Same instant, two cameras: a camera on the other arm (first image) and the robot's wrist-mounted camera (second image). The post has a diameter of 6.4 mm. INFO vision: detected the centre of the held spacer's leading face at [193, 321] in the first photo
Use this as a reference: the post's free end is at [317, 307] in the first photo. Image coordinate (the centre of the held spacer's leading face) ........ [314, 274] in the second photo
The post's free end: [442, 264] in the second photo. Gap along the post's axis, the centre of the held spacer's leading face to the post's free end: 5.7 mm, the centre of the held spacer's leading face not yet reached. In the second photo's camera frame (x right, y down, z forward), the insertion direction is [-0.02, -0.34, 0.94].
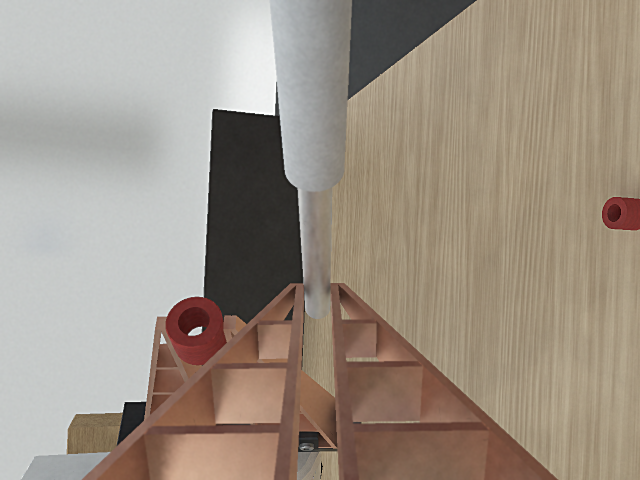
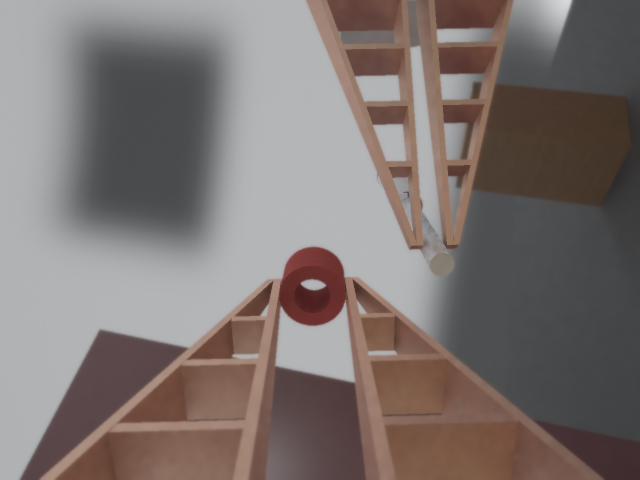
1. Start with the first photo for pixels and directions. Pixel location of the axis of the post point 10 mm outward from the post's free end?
[318, 324]
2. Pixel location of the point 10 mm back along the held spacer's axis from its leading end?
[199, 336]
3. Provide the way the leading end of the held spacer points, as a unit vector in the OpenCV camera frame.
[0.03, -0.56, -0.83]
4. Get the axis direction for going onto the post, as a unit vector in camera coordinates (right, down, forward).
[-0.01, -0.56, -0.83]
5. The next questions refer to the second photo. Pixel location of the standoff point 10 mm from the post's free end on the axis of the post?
[451, 280]
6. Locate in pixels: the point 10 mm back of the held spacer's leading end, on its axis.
[312, 292]
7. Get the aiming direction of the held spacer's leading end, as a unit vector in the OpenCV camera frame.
[0.02, -0.34, 0.94]
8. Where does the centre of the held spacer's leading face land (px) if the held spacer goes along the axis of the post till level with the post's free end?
[313, 265]
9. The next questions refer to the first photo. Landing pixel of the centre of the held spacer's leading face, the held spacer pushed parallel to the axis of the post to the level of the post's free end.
[189, 311]
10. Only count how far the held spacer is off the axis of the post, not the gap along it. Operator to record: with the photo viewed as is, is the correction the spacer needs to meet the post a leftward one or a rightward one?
Rightward
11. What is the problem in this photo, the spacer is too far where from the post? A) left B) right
A
